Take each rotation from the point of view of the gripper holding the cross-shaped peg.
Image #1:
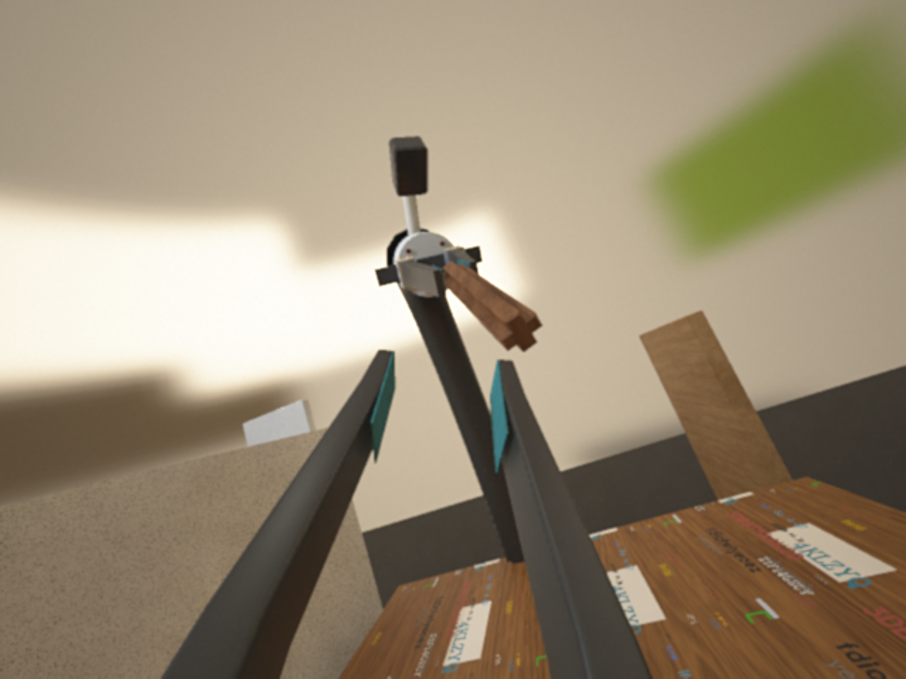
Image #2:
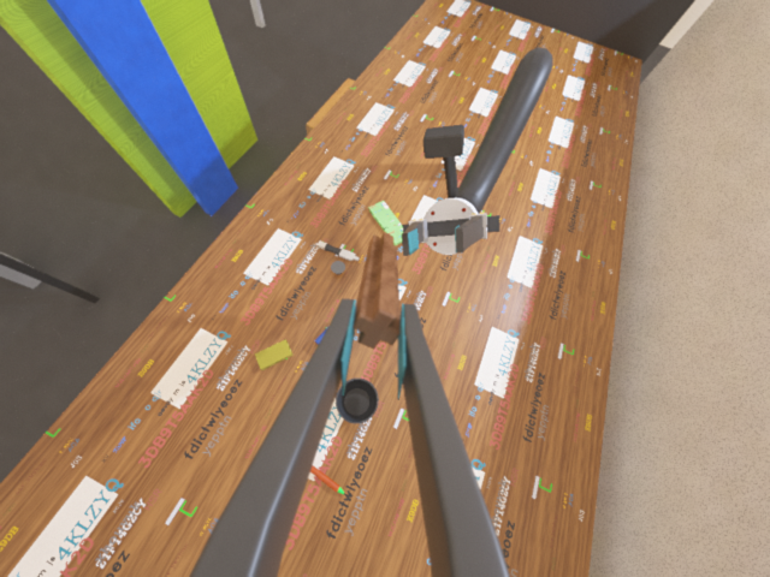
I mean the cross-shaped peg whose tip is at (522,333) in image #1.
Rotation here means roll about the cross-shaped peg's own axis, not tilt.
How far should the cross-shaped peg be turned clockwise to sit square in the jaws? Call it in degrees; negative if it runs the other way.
-24

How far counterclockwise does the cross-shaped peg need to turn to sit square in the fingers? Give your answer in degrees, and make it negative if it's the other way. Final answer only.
24
